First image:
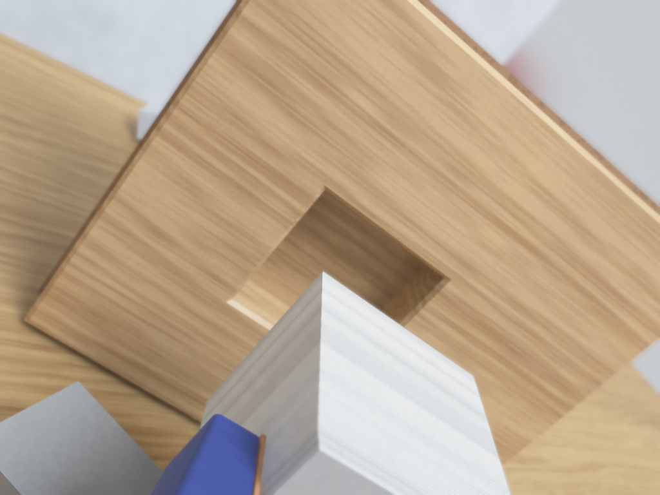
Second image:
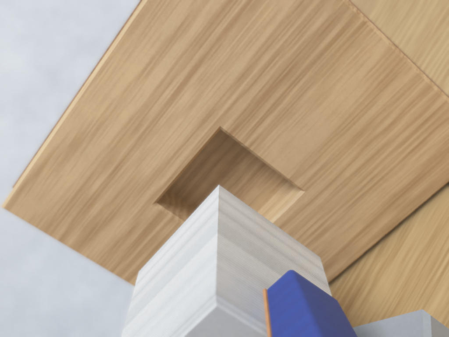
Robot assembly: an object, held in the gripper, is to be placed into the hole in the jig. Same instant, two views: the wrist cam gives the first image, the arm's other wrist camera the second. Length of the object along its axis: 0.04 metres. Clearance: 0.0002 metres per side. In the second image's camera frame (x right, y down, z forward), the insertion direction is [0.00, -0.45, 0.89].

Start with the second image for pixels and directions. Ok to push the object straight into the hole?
Yes. It's lined up and straight, so guide it straight in.
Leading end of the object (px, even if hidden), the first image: (338, 383)
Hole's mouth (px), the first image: (337, 290)
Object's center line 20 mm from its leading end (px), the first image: (339, 466)
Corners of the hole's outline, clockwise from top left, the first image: (324, 191), (445, 280), (348, 376), (232, 301)
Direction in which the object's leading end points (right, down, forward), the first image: [0.00, -0.45, 0.89]
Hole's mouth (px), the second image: (228, 198)
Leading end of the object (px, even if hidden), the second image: (228, 261)
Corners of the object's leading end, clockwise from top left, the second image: (219, 188), (312, 254), (236, 323), (145, 268)
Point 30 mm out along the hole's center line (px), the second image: (228, 253)
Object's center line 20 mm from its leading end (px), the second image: (228, 317)
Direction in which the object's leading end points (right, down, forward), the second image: [0.00, -0.45, 0.89]
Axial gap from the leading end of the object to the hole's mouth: 33.3 mm
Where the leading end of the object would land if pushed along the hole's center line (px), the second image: (228, 198)
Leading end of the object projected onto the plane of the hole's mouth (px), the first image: (337, 291)
